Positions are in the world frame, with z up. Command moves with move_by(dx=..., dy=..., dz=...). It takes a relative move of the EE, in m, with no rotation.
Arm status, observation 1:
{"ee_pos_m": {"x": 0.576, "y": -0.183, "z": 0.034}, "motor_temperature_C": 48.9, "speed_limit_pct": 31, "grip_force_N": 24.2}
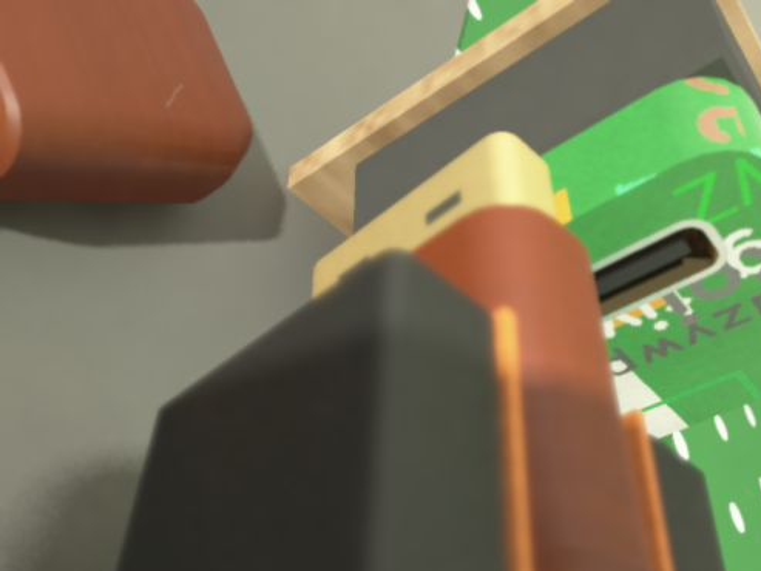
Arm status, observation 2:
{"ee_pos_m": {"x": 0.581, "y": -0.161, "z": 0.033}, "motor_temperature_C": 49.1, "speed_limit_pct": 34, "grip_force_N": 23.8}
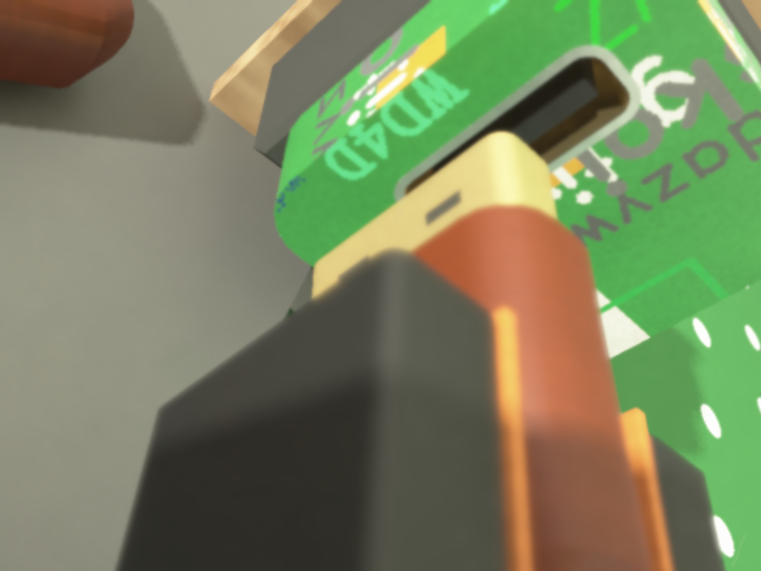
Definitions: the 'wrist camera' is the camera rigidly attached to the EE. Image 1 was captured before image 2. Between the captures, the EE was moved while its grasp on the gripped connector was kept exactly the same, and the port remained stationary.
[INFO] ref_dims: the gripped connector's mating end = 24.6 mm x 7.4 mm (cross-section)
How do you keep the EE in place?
move_by(dx=0.000, dy=0.000, dz=0.000)
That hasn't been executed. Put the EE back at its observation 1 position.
move_by(dx=-0.005, dy=-0.022, dz=0.001)
